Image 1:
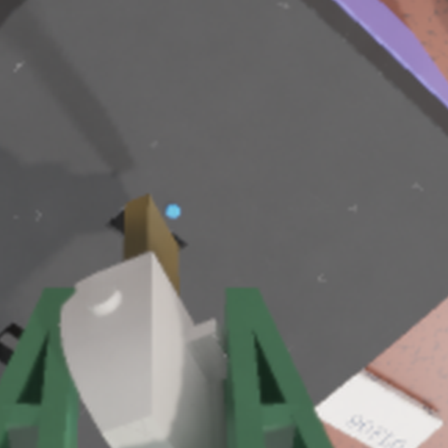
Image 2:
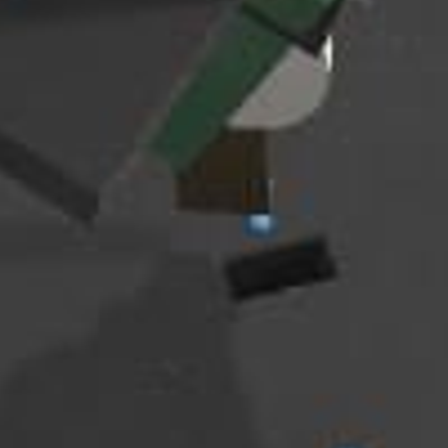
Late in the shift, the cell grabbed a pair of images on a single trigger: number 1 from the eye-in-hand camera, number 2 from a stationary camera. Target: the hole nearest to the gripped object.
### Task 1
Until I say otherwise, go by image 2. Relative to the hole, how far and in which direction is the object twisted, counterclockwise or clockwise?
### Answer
It's twisted 21° clockwise.
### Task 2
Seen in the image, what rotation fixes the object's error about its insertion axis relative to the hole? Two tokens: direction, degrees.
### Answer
anticlockwise 21
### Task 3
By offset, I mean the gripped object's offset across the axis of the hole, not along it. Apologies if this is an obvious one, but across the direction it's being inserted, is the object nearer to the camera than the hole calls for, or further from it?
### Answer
further
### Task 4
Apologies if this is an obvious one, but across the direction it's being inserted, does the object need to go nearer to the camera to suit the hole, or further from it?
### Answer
nearer
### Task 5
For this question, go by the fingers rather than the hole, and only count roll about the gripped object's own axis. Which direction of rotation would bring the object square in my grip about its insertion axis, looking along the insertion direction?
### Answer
Clockwise
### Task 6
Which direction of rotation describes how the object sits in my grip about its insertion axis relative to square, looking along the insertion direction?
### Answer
Counterclockwise
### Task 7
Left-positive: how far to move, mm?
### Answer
-5.6 mm
